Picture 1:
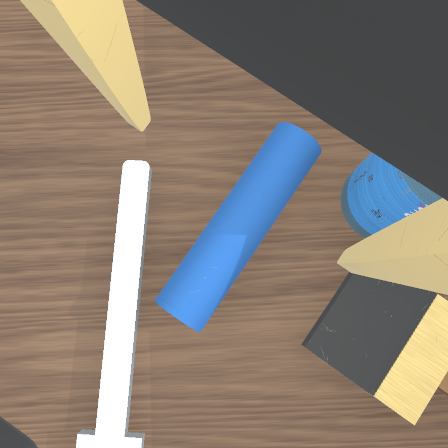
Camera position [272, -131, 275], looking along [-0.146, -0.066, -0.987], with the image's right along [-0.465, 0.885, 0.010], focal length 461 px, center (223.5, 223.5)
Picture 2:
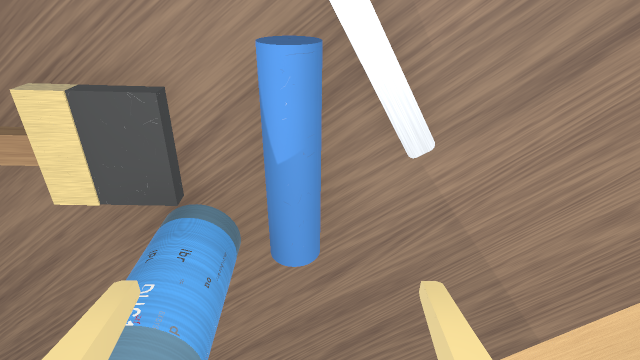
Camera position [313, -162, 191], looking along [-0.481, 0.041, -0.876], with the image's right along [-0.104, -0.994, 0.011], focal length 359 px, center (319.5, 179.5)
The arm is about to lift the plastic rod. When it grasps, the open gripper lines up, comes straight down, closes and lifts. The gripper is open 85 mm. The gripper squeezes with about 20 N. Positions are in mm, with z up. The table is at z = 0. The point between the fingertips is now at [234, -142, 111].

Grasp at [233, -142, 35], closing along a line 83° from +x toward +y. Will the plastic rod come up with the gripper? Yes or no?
No
